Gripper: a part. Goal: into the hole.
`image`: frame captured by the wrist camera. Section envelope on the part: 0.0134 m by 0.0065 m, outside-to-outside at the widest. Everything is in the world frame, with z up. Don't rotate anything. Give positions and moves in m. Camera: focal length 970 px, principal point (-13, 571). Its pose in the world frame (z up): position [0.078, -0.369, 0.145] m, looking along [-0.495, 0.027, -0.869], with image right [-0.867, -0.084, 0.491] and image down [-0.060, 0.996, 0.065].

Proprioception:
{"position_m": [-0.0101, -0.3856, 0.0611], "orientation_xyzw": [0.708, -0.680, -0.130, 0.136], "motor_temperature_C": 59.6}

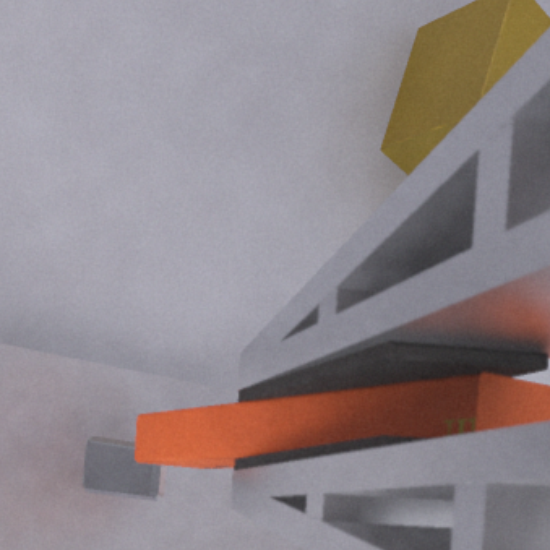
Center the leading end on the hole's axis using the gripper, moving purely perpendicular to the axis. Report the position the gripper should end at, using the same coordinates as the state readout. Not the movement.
[-0.0096, -0.3821, 0.0611]

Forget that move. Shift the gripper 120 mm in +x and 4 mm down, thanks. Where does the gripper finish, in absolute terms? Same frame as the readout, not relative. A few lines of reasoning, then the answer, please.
Now at [-0.0101, -0.3856, 0.0611]
Move by [0.1200, 0.0000, -0.0040]
x: -0.0101 + 0.1200 = 0.1099
y: -0.3856 + 0.0000 = -0.3856
z: 0.0611 - 0.0040 = 0.0571
Final answer: [0.1099, -0.3856, 0.0571]
